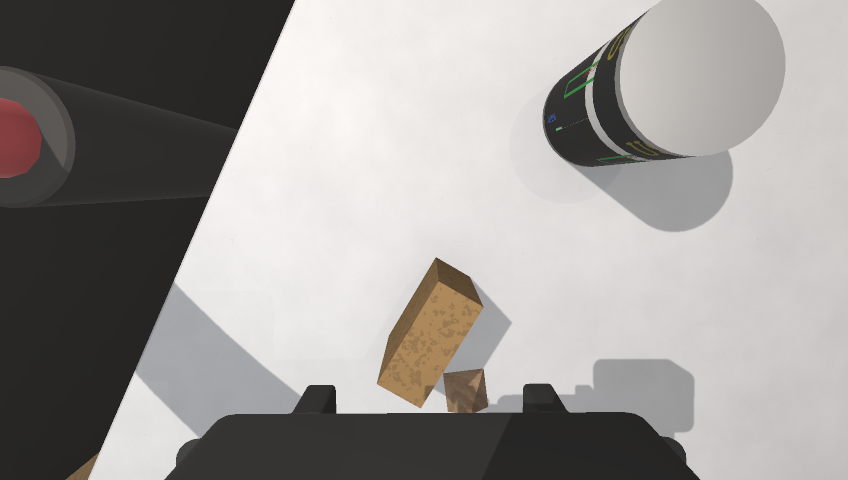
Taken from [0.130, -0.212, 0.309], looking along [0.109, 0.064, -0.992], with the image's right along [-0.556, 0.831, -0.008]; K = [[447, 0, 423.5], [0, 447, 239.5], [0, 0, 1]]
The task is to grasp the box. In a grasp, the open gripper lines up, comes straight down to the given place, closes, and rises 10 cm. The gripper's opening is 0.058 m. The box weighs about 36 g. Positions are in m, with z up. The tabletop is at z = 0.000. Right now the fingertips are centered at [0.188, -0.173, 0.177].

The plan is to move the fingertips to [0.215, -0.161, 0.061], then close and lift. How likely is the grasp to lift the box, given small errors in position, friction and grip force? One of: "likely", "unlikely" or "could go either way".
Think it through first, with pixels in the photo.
Open fingertips: [370, 355] and [470, 354]
Their height above the table: 0.061 m
Way in: clear.
The fingers overlap it by 0.016 m from their tips.
Width at the pads: 0.039 m
Once gripped, the pads press on it about 5° from head-on.
Weight: about 36 g
Center of mass: [429, 323], 0.013 m horizontally from the middle of where it's gripped
The pads can hold that.
Answer: likely

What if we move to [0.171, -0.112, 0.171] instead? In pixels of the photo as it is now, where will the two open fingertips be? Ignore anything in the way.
[523, 456] and [699, 456]

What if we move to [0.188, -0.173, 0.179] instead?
[335, 412] and [523, 411]
